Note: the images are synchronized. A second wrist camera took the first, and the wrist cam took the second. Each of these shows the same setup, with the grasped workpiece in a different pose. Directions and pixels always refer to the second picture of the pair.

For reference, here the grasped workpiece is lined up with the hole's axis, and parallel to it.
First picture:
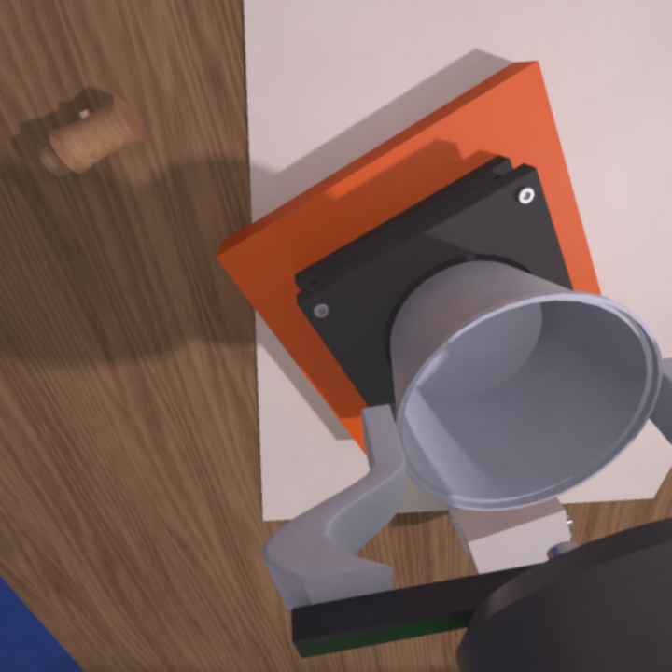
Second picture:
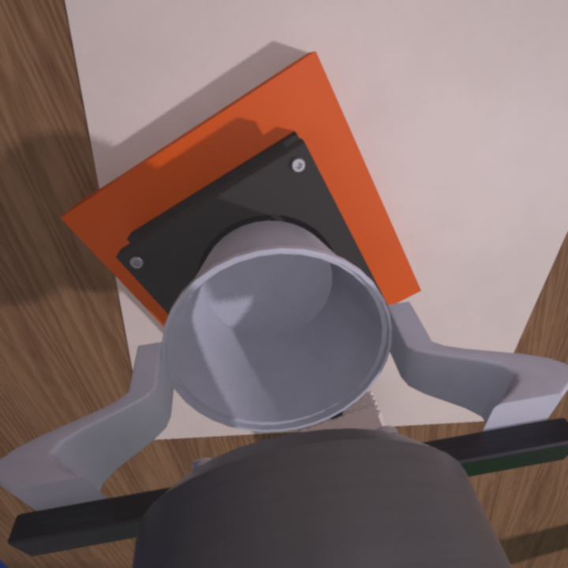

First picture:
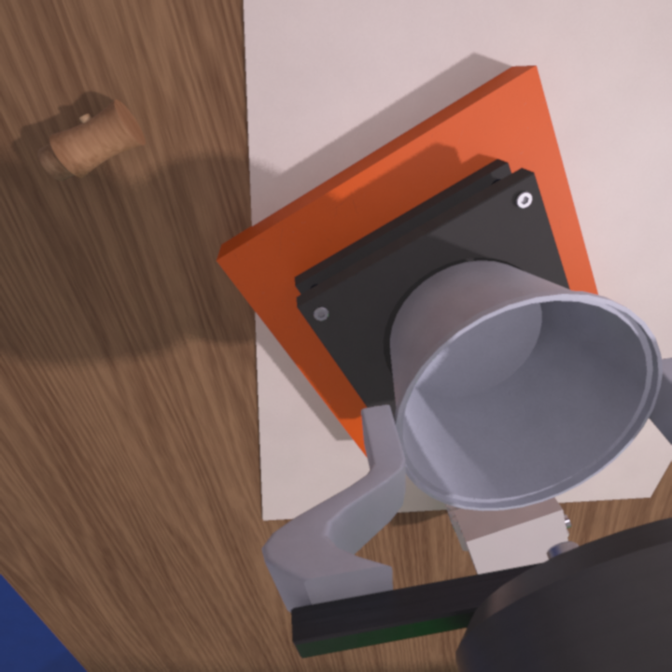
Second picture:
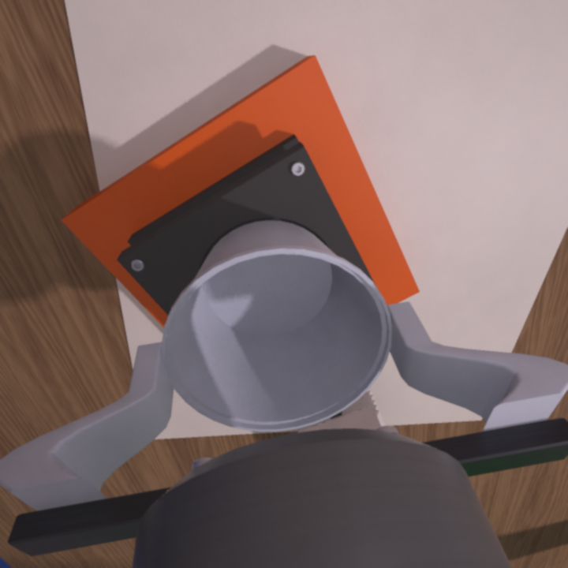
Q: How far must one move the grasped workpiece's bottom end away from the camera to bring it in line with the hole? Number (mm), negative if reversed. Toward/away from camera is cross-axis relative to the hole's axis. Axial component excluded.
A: 1.5
